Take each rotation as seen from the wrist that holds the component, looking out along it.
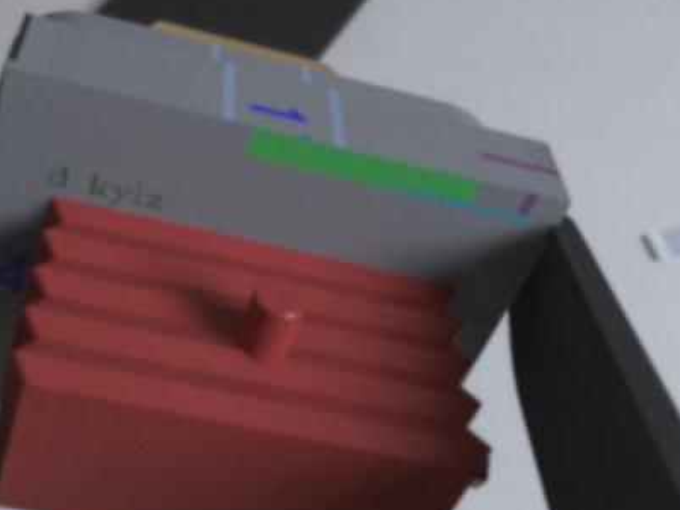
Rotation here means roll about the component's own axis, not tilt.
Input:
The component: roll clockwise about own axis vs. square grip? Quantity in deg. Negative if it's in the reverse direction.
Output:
16
